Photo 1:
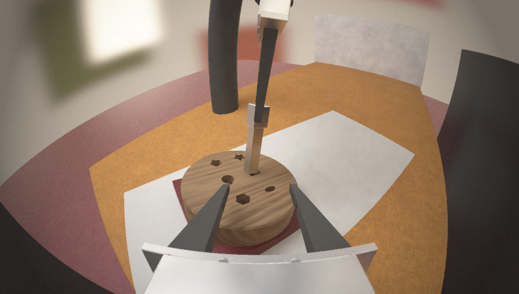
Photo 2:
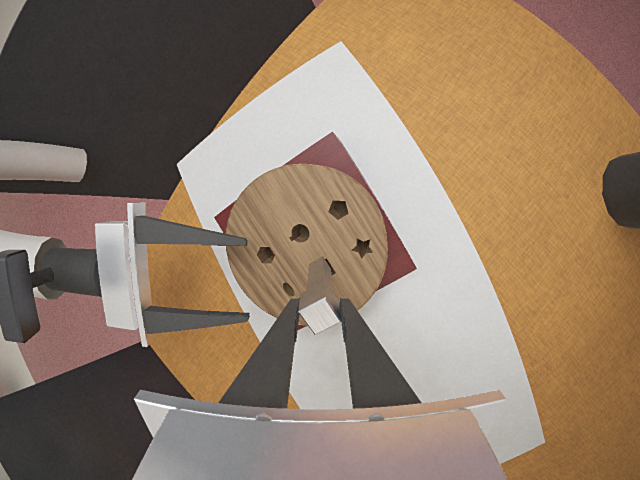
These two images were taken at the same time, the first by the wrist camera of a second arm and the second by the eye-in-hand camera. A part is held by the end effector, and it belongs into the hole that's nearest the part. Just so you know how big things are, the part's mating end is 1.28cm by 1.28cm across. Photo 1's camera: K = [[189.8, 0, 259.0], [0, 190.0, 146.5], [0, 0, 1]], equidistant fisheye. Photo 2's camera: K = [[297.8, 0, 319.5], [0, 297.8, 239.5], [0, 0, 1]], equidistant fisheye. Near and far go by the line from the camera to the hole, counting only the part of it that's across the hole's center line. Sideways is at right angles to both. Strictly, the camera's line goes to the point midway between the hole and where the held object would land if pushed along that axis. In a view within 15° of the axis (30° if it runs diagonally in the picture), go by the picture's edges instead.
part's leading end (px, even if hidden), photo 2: (320, 266)
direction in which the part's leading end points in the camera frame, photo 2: [0.00, -0.26, 0.97]
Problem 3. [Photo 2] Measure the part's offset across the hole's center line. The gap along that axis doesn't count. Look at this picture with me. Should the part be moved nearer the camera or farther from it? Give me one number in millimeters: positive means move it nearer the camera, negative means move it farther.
-1.8 mm
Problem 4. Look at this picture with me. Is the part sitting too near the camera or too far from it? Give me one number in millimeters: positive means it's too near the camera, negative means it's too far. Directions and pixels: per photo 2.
+1.8 mm
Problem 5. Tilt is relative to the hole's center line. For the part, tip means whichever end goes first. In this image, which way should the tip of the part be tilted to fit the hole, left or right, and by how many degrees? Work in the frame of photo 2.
Right, 10.6 degrees
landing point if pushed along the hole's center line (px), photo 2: (320, 265)
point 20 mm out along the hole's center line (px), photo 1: (254, 158)
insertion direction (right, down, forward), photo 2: [0.19, -0.22, 0.96]
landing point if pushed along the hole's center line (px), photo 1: (250, 172)
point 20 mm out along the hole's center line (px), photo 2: (319, 278)
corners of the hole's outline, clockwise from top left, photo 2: (311, 266), (326, 258), (336, 273), (321, 281)
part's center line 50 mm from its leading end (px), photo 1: (255, 132)
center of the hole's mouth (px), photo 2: (323, 269)
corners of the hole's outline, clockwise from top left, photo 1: (245, 169), (255, 167), (261, 173), (251, 176)
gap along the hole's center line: 1.7 mm
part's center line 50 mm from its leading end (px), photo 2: (320, 292)
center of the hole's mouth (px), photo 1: (253, 171)
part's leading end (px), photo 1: (250, 171)
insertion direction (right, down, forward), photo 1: [-0.10, 0.87, 0.49]
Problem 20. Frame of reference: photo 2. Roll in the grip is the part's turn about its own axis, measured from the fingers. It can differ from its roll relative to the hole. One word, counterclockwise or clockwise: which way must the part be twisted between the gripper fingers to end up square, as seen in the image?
clockwise
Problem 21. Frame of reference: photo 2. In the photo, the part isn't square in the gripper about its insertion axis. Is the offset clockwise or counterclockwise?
Counterclockwise
